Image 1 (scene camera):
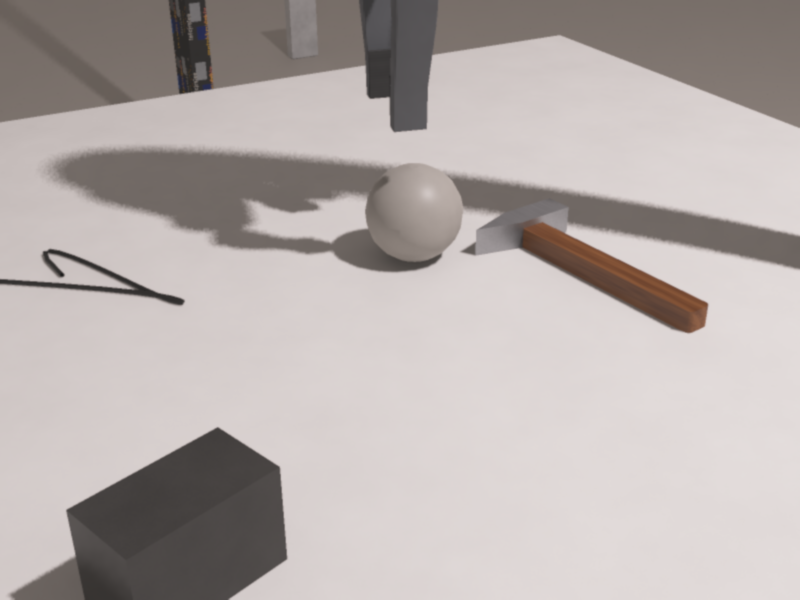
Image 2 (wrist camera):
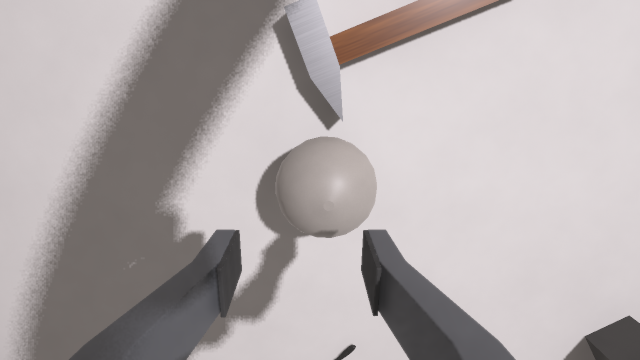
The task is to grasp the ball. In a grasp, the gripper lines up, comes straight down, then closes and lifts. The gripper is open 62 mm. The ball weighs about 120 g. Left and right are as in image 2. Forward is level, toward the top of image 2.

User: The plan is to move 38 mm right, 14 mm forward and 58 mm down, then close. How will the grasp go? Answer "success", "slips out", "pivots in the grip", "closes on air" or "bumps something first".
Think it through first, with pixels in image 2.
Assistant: Open fingertips: (313, 188) and (405, 188)
Their height above the table: 51 mm
Way in: a finger hits the ball at (313, 206).
Answer: bumps something first
